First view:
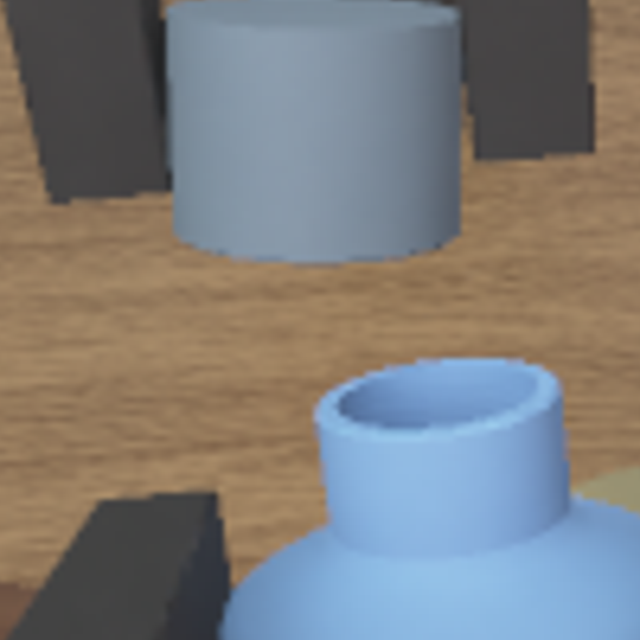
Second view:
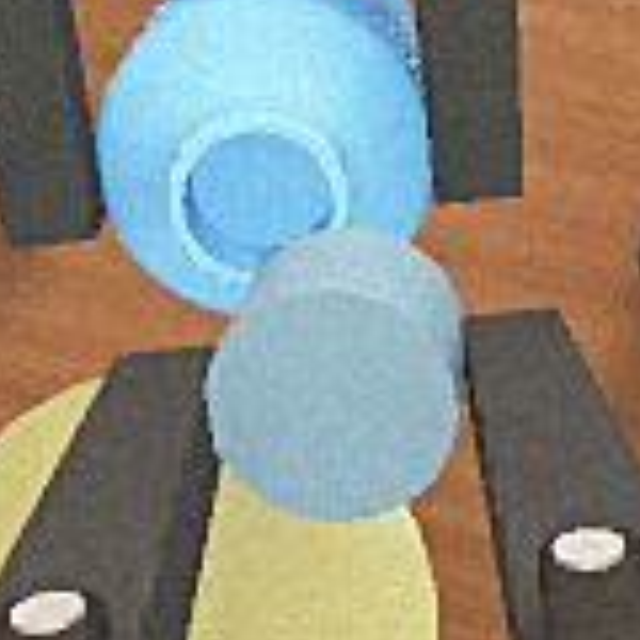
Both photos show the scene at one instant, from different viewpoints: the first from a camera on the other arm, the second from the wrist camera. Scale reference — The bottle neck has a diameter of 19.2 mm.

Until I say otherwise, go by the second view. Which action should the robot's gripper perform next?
Tilt the held cap's rear end 6 degrees to the right, pivoting on its leading end. Shift the held cap 11 mm to the left and 9 mm nearer to the camera. Then guide it straight on.
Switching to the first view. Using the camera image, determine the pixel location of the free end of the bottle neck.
[437, 394]
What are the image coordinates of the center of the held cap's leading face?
[318, 231]
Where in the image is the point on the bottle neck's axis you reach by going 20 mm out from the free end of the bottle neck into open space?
[408, 141]
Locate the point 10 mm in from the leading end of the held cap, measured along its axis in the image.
[317, 109]
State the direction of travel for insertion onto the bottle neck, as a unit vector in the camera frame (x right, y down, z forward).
[0.08, 0.95, 0.31]
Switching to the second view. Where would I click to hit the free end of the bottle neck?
[258, 204]
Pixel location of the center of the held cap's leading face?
[352, 335]
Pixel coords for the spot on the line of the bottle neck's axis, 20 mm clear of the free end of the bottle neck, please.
[246, 266]
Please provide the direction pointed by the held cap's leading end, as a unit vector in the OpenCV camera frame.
[0.04, -0.34, 0.94]
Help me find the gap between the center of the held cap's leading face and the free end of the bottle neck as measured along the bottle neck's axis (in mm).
11 mm
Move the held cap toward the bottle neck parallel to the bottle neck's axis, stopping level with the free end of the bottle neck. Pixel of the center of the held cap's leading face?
[352, 296]
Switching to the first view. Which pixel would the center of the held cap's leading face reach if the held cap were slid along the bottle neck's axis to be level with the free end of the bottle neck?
[336, 362]
